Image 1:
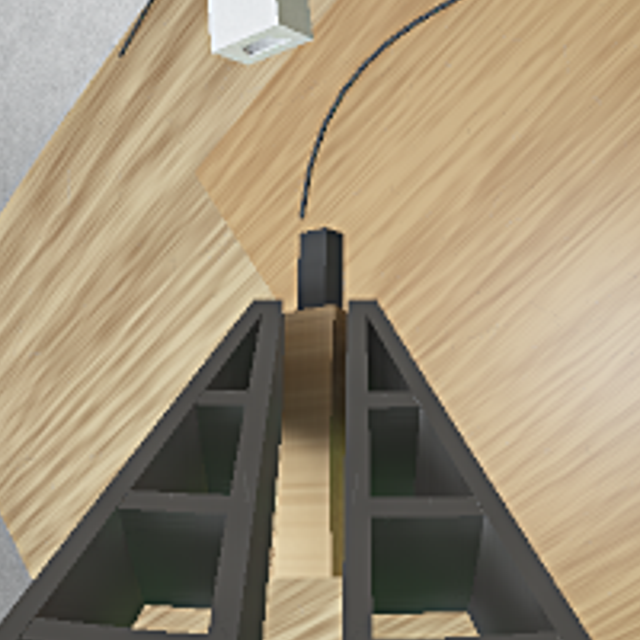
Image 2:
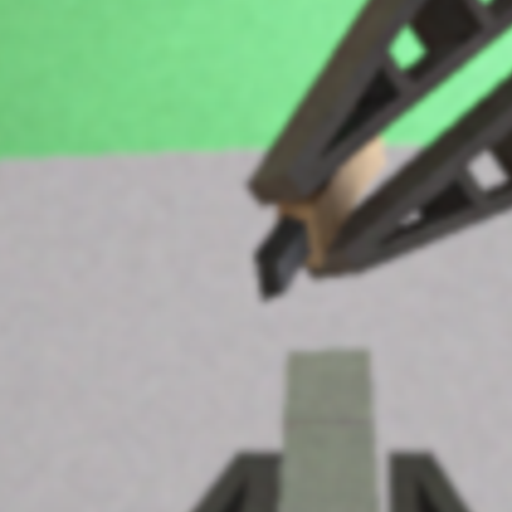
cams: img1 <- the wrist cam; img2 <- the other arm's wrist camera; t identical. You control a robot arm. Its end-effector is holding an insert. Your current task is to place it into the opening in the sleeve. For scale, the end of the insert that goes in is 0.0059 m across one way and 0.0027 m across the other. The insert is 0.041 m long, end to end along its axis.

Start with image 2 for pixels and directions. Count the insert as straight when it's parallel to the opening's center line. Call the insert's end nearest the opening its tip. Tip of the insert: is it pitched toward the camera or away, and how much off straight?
Away, 3°

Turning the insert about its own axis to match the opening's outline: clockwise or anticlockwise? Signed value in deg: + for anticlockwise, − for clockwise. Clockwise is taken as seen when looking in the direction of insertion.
6

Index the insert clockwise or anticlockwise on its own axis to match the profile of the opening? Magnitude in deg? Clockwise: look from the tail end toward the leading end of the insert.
6° anticlockwise

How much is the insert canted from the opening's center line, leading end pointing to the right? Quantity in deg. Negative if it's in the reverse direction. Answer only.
-16
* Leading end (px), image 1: (318, 233)
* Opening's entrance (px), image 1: (262, 45)
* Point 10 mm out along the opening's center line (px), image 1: (270, 120)
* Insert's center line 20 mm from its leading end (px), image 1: (314, 392)
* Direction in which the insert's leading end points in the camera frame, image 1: [0.00, -0.90, 0.44]
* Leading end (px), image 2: (268, 279)
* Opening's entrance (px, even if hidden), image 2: (330, 402)
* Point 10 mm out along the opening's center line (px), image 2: (329, 347)
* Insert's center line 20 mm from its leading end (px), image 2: (321, 203)
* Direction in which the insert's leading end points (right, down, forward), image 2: [-0.24, 0.47, -0.85]
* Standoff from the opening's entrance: 23.7 mm
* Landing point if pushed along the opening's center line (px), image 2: (258, 397)
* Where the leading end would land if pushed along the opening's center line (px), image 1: (296, 55)
